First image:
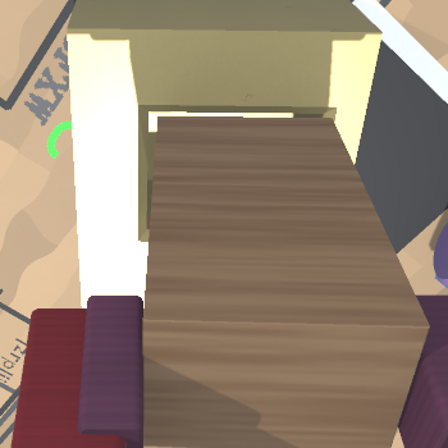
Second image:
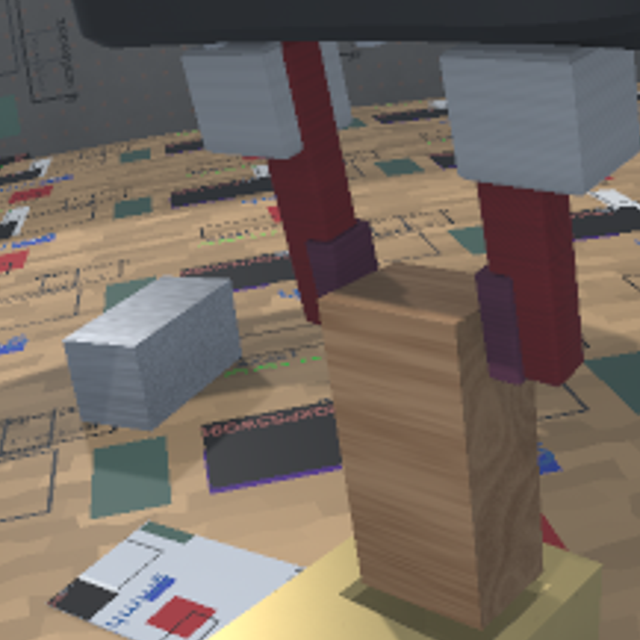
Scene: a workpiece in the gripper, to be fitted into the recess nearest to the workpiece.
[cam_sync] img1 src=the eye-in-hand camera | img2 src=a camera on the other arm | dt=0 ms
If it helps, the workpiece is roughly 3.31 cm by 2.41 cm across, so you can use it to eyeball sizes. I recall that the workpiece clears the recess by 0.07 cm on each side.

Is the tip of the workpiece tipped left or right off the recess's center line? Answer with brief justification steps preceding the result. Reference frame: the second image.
Tip at (452, 578)
50 mm back along its center line: (431, 374)
If it were straight, that would be at (440, 376)
The difference has a component of 8.9 px left
At about 5.03 px/mm, that's 8.9 / 5.03 = 1.8 mm
Its rear end leans asin(1.8 / 50) = 2° that way, so its tip points right
Final answer: right
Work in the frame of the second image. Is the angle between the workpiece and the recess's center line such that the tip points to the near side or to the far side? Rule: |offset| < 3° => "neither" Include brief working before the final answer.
If it were straight, the workpiece would be seen about 53° from end-on
It's seen about 54° from end-on
Its rear end leans 54 - 53 = 1° to the far side, so its tip points to the near side
Final answer: neither
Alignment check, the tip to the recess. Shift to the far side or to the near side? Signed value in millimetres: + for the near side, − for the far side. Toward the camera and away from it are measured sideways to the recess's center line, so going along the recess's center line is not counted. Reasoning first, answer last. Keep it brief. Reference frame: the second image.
The second image: tip at (452, 578), recess at (444, 590)
The first image: tip at (239, 176), recess at (231, 178)
Let g be the gap along the axis, d the offset away from the second image's camera, and s the offset to the right in the second image
s ≈ 2.0 mm
In the second image it looks 2.6 mm out along the axis: 0.79 g + 0.61 d = 2.6
In the first image it looks 0.1 mm out along the axis: 0.42 g - 0.84 d - 0.34 s = 0.1
Solving: g = 2.9 mm, d = 0.5 mm
Final answer: +0.5
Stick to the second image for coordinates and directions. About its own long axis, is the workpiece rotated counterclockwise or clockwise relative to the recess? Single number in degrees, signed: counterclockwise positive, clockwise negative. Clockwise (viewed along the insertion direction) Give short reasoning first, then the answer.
Across its tip, its midline runs from (395, 557) to (513, 600)
Matched to the recess, that would run from (395, 557) to (513, 601)
So it's rolled about 1° counterclockwise
Final answer: +1
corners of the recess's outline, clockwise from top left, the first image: (148, 115), (325, 117), (304, 235), (146, 233)
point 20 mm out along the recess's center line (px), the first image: (241, 223)
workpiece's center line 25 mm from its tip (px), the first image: (248, 236)
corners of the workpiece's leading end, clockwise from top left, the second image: (361, 583), (426, 532), (543, 572), (481, 631)
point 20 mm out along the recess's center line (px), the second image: (439, 517)
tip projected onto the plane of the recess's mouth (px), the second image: (452, 588)
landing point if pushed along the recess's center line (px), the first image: (237, 170)
